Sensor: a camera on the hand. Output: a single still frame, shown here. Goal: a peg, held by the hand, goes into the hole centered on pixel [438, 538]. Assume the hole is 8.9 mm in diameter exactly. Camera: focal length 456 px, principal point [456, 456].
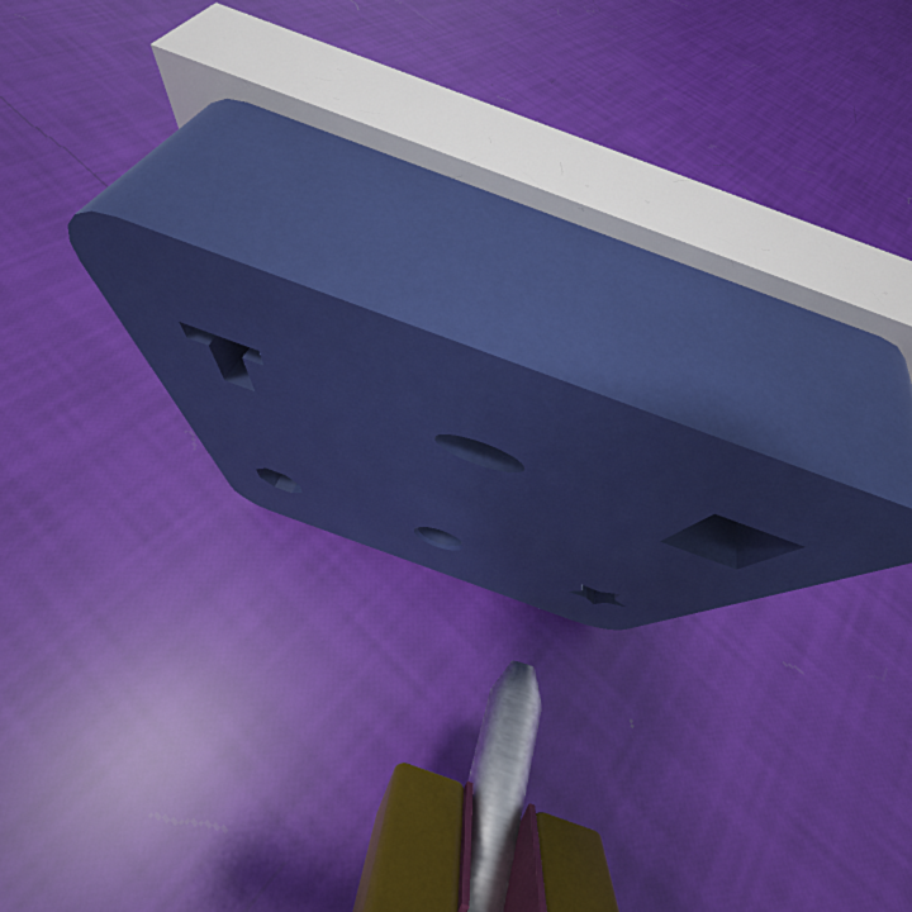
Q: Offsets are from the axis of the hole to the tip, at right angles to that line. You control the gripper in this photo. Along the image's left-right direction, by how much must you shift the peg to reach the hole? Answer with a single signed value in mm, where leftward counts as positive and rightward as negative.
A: +20.6 mm
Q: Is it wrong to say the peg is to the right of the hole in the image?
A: No
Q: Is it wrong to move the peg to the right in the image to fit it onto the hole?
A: Yes
